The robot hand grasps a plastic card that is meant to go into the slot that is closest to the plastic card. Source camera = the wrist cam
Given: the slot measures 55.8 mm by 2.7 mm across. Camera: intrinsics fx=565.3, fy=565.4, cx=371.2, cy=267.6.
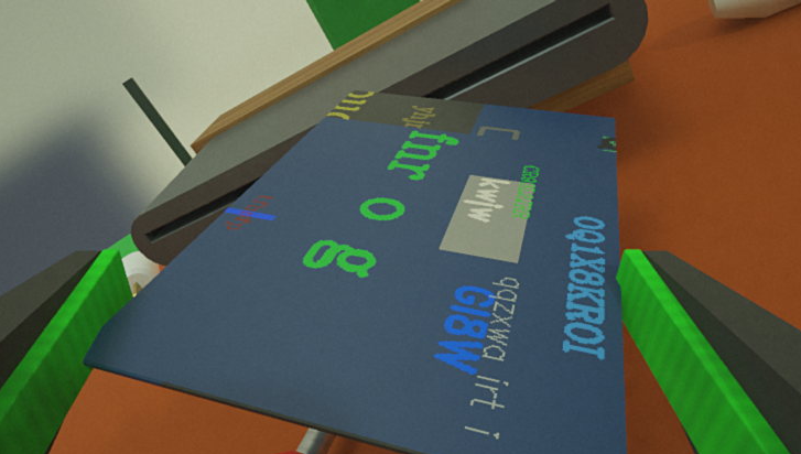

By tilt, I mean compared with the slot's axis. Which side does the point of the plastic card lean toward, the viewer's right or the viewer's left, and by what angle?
The viewer's right, 11°

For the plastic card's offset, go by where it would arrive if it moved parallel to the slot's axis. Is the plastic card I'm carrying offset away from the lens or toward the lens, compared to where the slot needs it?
It's offset away from the lens.

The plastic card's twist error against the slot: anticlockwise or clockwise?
The twist error is clockwise.

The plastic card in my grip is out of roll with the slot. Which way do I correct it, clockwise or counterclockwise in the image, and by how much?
Counterclockwise, by 29°.

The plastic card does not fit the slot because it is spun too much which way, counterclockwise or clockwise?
clockwise

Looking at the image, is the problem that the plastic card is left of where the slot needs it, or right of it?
It's left of it.
